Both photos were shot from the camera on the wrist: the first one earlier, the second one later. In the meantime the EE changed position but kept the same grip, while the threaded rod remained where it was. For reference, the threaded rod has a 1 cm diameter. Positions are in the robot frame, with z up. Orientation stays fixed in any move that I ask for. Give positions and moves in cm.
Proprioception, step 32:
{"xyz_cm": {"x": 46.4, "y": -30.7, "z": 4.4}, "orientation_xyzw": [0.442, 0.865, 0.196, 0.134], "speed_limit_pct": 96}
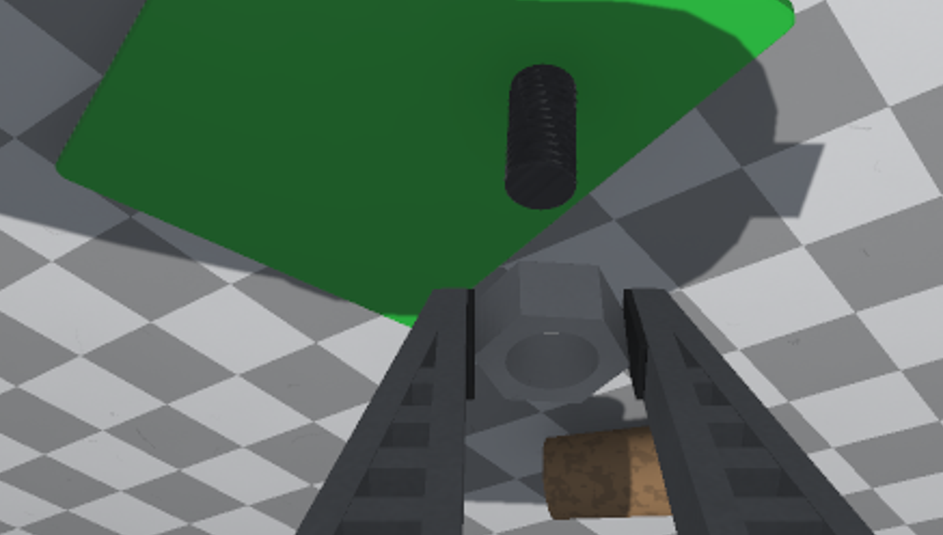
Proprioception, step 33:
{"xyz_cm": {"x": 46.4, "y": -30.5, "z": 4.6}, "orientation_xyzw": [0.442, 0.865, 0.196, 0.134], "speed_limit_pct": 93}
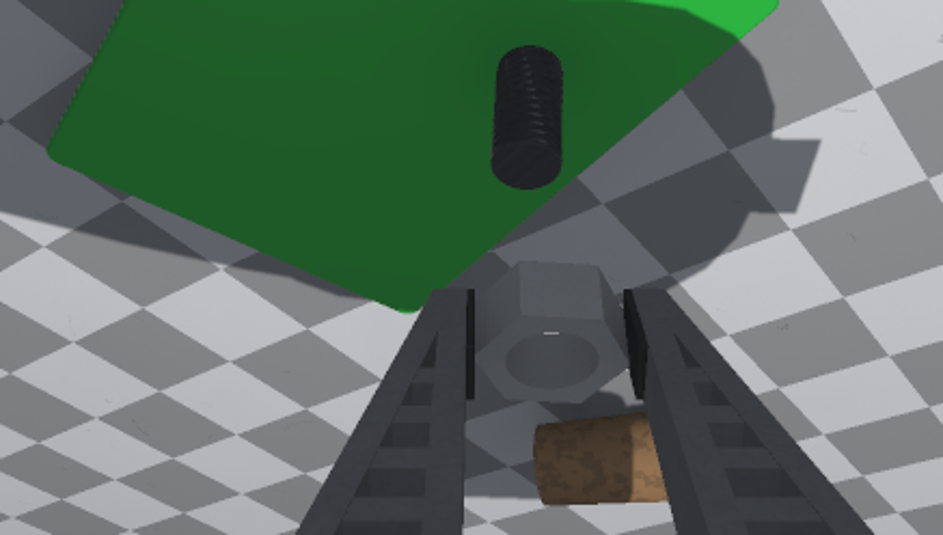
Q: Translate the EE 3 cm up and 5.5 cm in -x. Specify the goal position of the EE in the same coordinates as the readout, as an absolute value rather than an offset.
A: {"x": 40.9, "y": -30.5, "z": 7.6}
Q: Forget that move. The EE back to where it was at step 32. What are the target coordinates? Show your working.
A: Now at {"x": 46.4, "y": -30.5, "z": 4.6}
Move by {"x": 0.0, "y": -0.2, "z": -0.2}
x: 46.4 + 0.0 = 46.4
y: -30.5 - 0.2 = -30.7
z: 4.6 - 0.2 = 4.4
So: {"x": 46.4, "y": -30.7, "z": 4.4}
